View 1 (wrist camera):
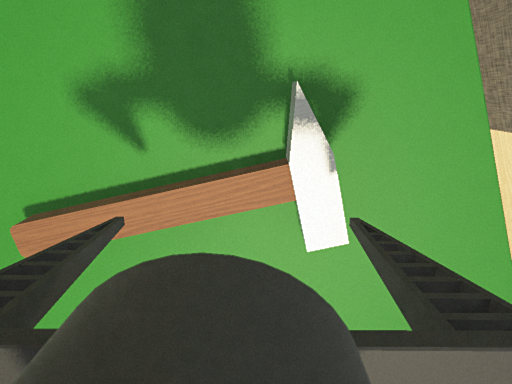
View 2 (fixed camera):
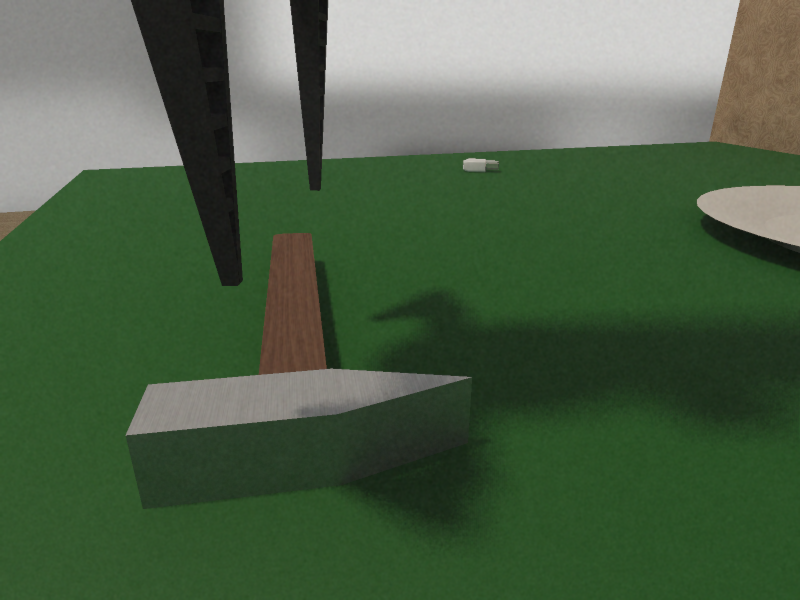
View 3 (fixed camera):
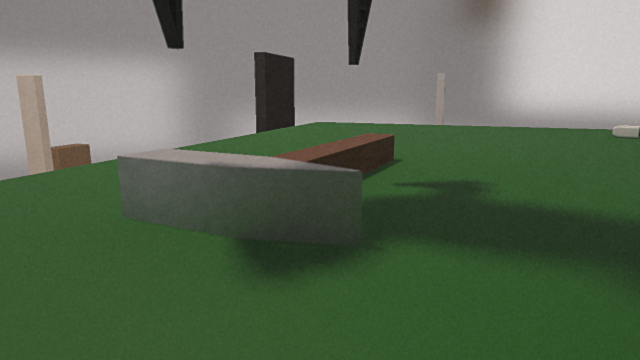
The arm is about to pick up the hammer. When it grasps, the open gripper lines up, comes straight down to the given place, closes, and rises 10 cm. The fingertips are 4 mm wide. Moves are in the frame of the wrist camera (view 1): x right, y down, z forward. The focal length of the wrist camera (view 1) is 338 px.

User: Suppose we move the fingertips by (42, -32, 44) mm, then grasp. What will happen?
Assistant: It's held firmly, and lifts cleanly.

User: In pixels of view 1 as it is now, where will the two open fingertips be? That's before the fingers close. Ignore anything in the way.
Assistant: (221, 162) and (398, 162)

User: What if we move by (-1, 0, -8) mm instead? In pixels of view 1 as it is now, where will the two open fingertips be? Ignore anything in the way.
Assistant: (115, 222) and (352, 223)

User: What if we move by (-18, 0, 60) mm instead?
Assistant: (133, 212) and (297, 213)
